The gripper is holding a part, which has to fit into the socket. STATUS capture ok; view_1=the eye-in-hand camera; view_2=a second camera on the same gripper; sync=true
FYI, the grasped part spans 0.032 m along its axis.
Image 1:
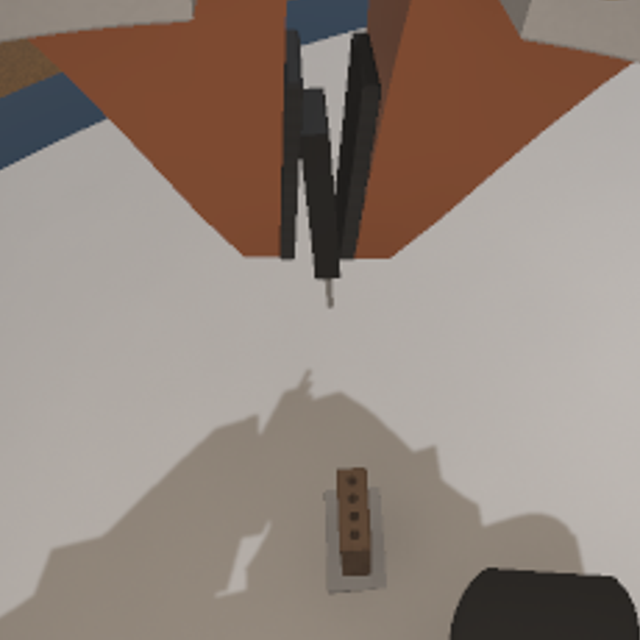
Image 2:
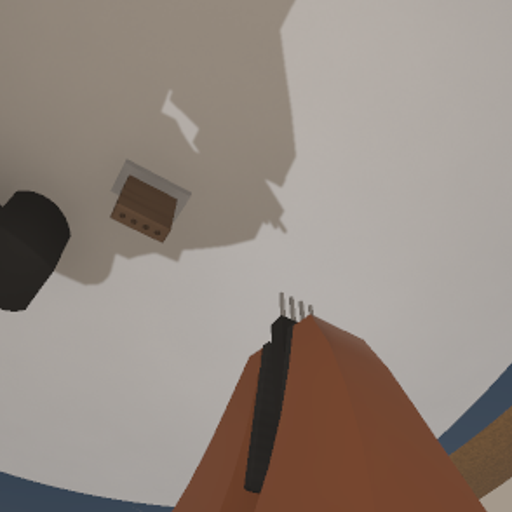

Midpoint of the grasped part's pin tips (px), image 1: (329,286)
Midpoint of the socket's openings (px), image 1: (353,506)
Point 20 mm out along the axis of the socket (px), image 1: (347,424)
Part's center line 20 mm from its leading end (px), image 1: (319,188)
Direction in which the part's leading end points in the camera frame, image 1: [0.13, 0.49, 0.86]
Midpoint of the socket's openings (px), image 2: (139,225)
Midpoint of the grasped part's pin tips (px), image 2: (296,300)
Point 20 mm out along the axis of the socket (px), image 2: (117,305)
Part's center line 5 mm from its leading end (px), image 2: (298,318)
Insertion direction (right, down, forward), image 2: [-0.13, -0.56, 0.82]
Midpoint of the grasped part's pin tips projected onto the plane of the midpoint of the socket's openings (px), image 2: (294,288)
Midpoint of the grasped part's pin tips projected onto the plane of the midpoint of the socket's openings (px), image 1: (330,301)
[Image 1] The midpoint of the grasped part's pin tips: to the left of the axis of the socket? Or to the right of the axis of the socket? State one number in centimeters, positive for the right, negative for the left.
-0.1
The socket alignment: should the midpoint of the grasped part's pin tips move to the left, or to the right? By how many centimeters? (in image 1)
Right, 0.1 cm
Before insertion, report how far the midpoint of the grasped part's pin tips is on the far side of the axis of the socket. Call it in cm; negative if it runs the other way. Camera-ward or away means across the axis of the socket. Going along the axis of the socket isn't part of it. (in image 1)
3.6
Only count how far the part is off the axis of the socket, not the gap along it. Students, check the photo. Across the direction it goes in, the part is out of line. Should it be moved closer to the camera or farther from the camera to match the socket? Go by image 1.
Closer
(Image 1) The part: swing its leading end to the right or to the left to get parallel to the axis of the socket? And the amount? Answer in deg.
Right, 1 deg
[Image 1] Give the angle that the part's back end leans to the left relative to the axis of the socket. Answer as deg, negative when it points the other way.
-1
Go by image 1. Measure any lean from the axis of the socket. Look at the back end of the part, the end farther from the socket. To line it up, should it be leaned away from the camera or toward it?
Away
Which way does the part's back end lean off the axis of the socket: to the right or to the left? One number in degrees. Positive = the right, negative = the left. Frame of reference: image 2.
-3
